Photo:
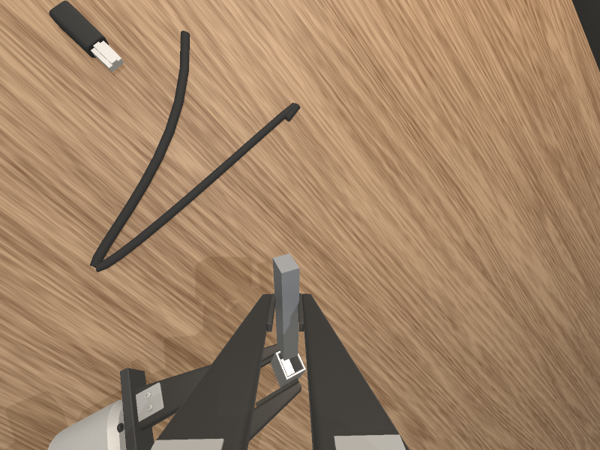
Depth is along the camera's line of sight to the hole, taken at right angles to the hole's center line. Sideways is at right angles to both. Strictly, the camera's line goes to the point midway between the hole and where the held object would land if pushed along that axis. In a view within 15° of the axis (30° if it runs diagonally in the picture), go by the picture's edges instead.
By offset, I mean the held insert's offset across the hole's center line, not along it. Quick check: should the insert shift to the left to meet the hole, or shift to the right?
It should shift to the right.
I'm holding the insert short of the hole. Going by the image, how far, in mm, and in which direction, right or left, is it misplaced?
5.8 mm, left
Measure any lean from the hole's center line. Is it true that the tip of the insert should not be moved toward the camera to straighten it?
Yes
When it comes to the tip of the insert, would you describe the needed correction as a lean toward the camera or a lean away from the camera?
Away
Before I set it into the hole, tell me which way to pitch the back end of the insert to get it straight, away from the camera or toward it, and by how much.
Toward the camera by 6.4°
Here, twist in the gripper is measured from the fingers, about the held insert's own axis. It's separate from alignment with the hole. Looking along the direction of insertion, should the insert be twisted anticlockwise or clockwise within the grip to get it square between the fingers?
clockwise
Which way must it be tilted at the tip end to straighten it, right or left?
left
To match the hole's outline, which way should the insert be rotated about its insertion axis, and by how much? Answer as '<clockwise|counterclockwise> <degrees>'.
counterclockwise 5.5
